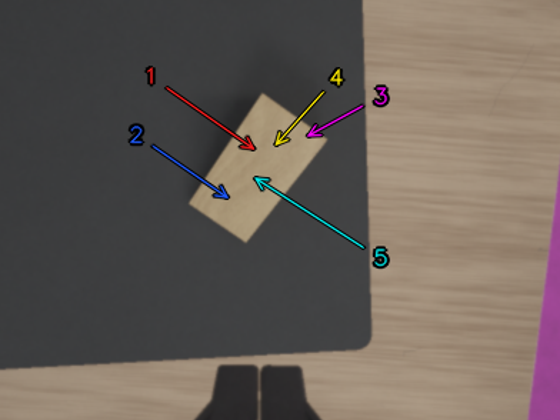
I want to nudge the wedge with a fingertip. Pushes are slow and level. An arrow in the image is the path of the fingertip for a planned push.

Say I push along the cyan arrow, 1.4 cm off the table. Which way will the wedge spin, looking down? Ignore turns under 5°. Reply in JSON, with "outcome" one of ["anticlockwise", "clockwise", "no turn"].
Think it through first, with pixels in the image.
The push goes from (363, 247) to (256, 178).
In the image, it goes mostly left.
The center of mass is at (264, 157).
The push's line passes below the center of mass.
Pushing left, below the center of mass, turns it clockwise.
Answer: {"outcome": "clockwise"}
